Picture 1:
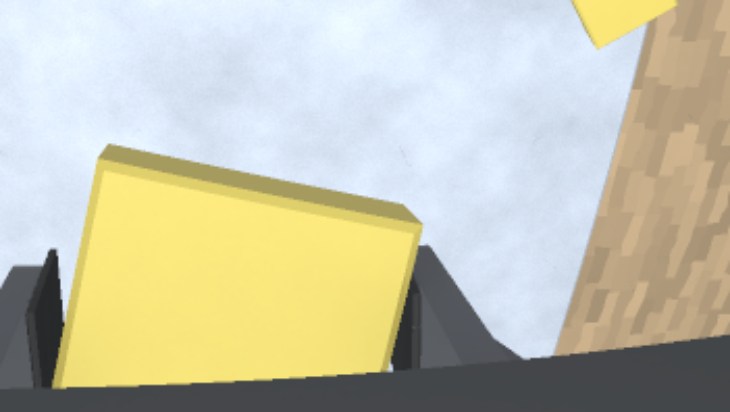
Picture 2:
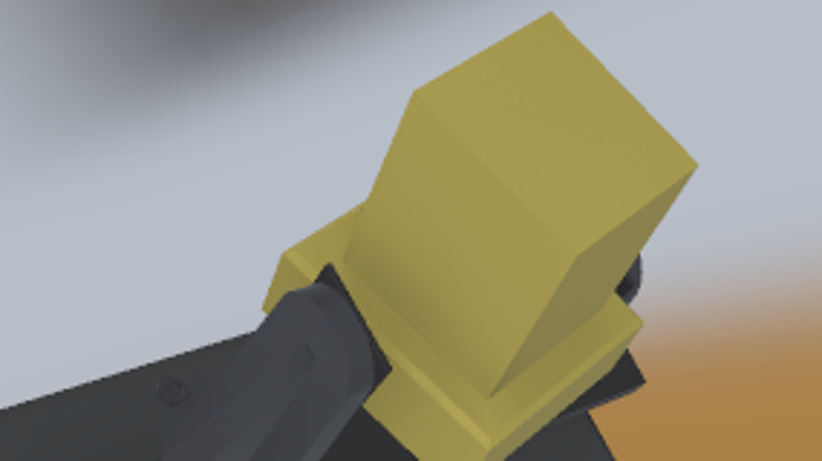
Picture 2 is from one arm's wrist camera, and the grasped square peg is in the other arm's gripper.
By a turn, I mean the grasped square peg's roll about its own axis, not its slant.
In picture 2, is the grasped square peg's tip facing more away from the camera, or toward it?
toward

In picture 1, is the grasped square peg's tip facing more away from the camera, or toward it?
away

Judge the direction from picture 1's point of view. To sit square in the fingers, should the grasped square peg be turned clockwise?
no
